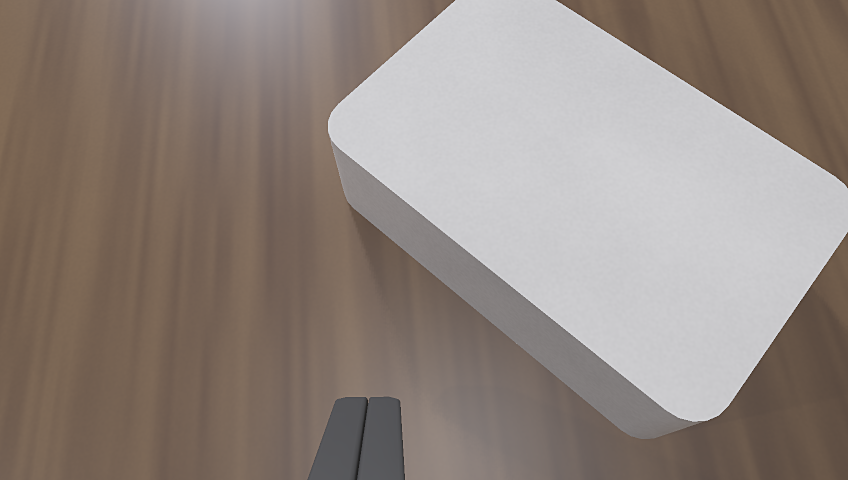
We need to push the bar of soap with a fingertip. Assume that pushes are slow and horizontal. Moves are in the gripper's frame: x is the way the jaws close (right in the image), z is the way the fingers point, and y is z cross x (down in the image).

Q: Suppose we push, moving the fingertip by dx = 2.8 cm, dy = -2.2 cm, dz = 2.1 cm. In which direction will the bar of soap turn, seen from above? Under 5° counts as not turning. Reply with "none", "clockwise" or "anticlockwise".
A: none

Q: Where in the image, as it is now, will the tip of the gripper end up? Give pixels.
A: (522, 239)
